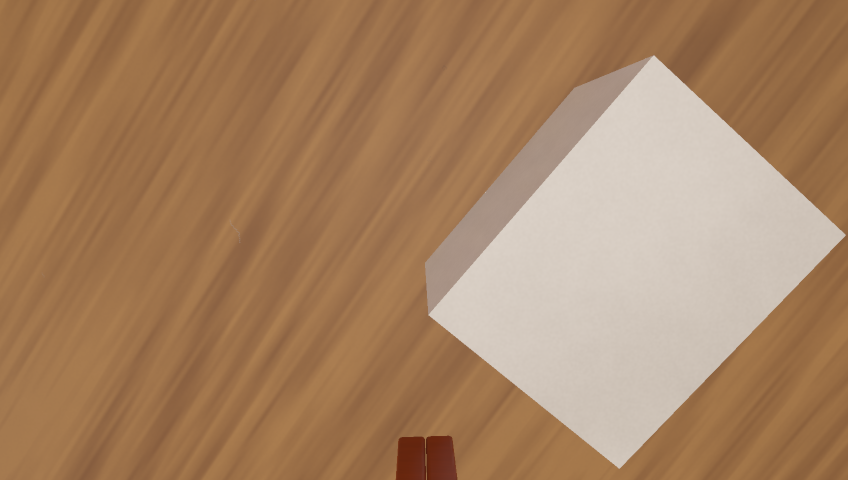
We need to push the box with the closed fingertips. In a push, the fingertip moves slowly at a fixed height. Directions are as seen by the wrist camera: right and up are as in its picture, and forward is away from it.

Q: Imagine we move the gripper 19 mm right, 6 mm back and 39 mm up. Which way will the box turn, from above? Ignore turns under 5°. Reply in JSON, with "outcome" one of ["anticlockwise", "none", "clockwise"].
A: {"outcome": "clockwise"}

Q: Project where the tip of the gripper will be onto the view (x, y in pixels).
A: (506, 300)

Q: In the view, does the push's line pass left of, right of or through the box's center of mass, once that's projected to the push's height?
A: Left of it
